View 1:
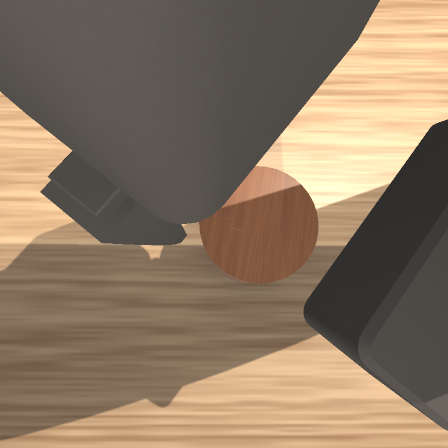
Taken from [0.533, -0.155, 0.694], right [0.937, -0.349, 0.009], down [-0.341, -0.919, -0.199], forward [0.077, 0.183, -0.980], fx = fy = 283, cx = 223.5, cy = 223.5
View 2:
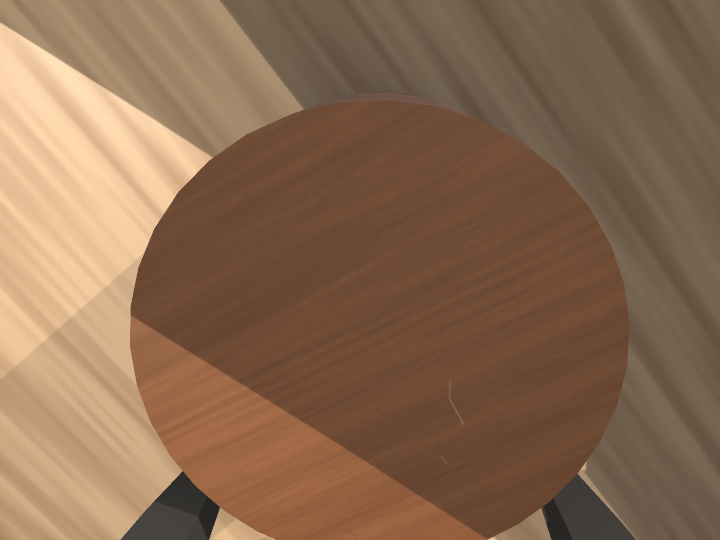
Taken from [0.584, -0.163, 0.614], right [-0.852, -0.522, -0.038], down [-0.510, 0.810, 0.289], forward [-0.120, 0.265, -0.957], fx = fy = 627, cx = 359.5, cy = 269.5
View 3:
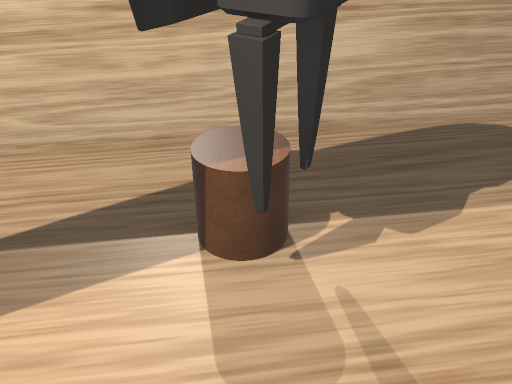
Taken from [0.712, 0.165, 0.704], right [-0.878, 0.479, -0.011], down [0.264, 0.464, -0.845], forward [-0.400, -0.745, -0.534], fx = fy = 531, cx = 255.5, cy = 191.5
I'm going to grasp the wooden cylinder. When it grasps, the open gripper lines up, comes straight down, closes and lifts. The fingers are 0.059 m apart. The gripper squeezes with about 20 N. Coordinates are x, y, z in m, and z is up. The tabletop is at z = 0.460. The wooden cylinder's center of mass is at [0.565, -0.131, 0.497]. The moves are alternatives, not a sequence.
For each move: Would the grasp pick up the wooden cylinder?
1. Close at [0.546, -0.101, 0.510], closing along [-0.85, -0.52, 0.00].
No
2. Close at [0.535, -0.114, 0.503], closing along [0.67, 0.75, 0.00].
No
